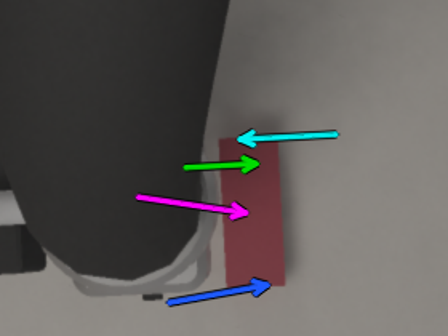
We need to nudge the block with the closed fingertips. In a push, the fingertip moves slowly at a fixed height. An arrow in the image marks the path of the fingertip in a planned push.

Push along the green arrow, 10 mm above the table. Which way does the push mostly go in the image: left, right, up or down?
right

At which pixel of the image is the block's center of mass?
(252, 212)

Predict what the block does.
It slides, and turns clockwise by about 25° (seen from above).
